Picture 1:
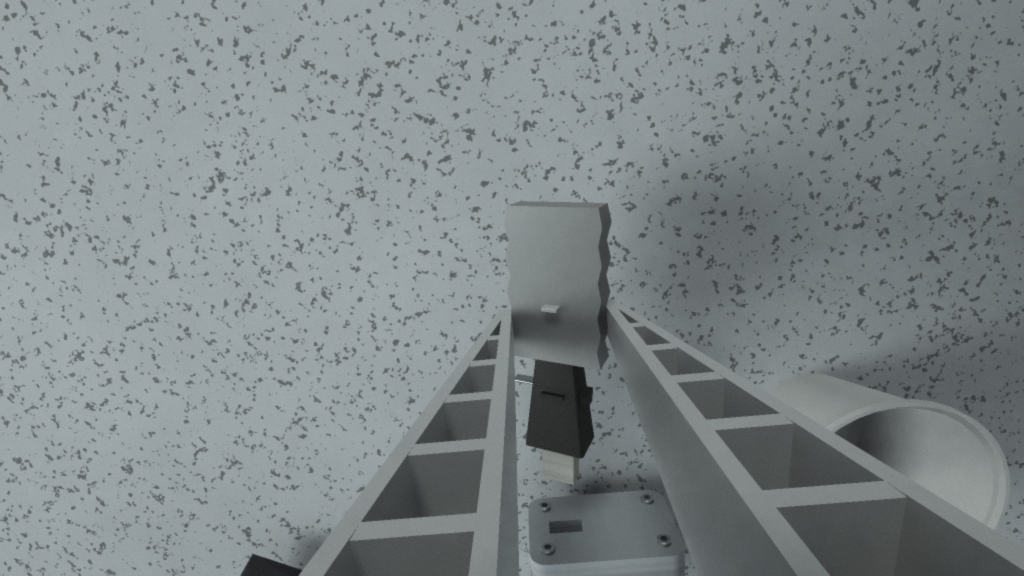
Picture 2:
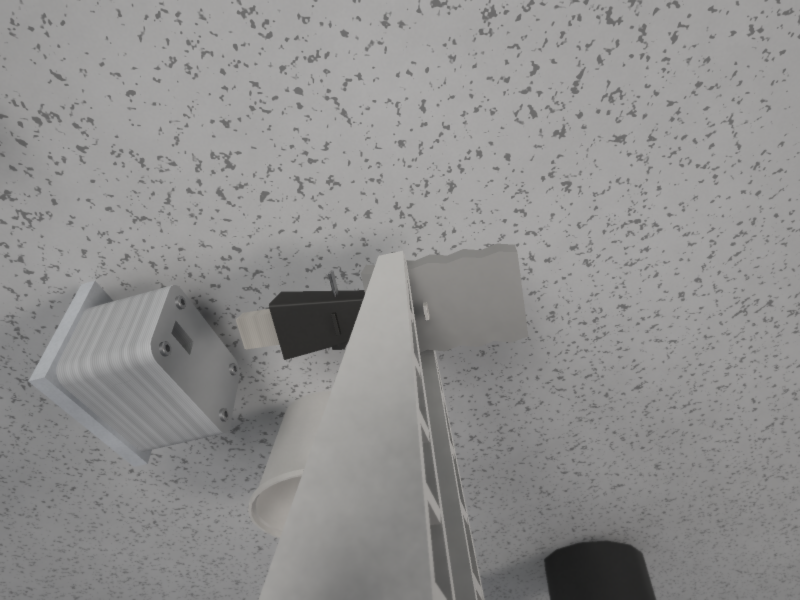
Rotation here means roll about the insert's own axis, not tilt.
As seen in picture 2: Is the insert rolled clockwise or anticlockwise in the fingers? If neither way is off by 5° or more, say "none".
Clockwise
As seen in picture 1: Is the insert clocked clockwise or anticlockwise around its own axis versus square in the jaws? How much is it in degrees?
Clockwise, 25.2°
